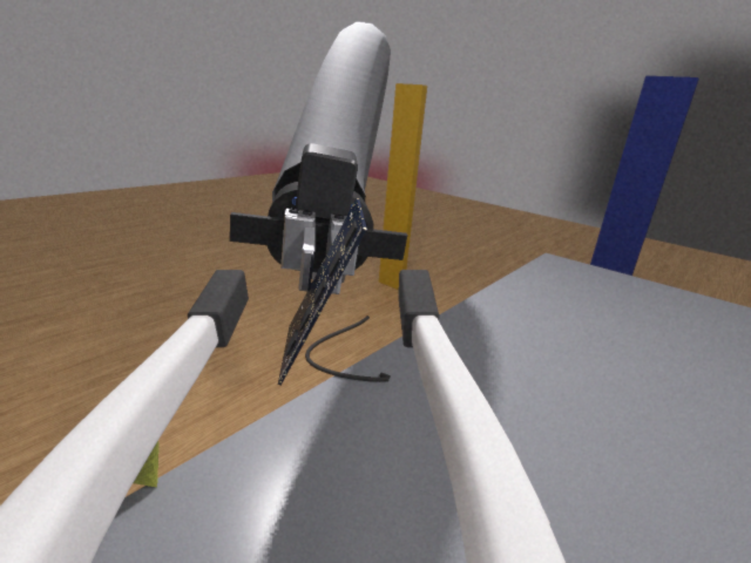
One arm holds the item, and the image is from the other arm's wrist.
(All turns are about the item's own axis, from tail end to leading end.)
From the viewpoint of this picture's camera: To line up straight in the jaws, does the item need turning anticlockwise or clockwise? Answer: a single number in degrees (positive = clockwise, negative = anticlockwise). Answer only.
-19.8
